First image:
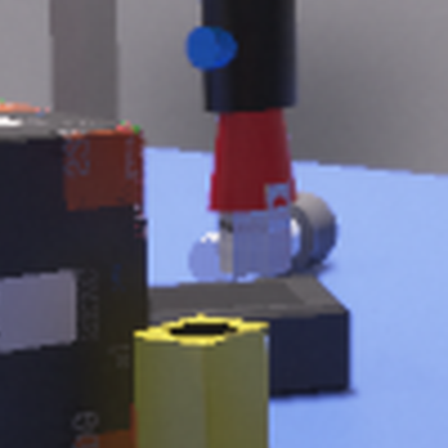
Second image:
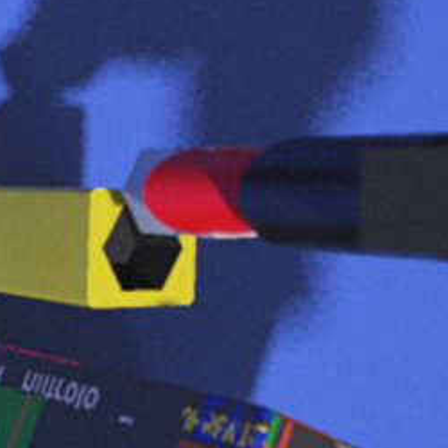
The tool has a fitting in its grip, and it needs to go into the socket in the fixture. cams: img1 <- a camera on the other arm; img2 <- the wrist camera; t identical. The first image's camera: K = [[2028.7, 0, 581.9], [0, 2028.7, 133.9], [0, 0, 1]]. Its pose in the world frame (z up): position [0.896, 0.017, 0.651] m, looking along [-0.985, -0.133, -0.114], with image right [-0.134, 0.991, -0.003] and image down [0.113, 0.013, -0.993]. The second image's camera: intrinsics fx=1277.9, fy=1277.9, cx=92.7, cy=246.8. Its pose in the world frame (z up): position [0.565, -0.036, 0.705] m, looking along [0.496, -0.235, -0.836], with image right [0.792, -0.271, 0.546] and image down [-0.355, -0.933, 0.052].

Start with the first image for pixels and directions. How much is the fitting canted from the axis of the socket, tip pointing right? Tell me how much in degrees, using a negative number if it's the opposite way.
0

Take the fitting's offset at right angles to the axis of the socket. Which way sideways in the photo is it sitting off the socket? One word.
right
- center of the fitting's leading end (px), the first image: (254, 271)
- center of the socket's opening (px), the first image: (201, 329)
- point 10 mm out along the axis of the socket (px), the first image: (199, 256)
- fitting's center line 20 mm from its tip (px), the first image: (251, 122)
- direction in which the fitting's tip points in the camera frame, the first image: [0.00, 0.99, 0.11]
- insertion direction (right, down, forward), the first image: [0.00, 0.99, 0.11]
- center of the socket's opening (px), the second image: (143, 247)
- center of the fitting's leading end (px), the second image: (159, 190)
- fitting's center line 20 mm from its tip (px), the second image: (295, 193)
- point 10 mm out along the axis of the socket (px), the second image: (201, 253)
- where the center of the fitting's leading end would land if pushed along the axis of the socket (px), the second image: (114, 189)
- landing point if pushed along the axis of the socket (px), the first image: (256, 329)

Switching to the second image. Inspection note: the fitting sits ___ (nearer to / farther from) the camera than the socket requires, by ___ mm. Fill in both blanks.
Nearer to, 4.1 mm
